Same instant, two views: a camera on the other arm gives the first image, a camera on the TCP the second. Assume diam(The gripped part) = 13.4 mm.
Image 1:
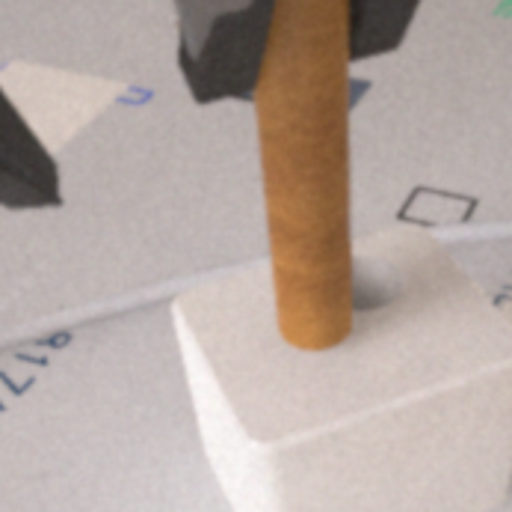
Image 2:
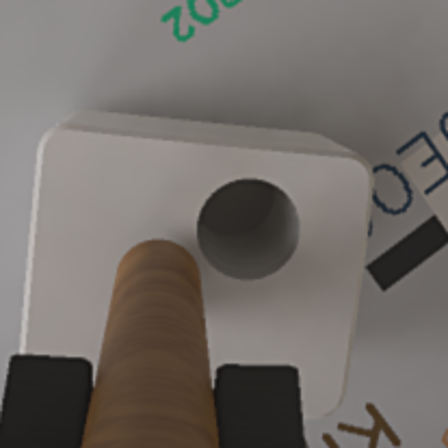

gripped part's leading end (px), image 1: (315, 324)
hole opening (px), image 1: (362, 282)
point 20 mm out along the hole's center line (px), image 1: (358, 187)
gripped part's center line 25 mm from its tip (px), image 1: (308, 204)
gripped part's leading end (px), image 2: (158, 280)
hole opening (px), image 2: (248, 229)
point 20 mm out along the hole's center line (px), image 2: (260, 254)
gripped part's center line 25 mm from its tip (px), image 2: (155, 331)
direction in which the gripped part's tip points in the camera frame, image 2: [0.01, -0.02, 1.00]
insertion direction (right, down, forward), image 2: [0.00, 0.03, 1.00]
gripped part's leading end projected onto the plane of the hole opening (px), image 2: (158, 277)
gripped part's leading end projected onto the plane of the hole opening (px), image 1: (316, 332)

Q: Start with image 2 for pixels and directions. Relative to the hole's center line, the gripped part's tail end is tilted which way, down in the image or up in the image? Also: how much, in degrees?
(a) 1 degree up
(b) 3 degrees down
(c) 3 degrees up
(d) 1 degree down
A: b

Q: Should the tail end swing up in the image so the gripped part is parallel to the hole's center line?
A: yes

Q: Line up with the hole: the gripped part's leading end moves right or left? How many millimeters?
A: 14.3 mm right

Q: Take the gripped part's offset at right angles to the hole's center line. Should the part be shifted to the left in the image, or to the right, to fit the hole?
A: It should be shifted to the right.

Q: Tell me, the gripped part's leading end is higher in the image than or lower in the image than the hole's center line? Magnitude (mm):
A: 7.7 mm lower

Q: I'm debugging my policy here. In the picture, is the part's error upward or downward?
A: Downward

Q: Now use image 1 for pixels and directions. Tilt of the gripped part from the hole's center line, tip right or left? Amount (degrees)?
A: 1 degree left
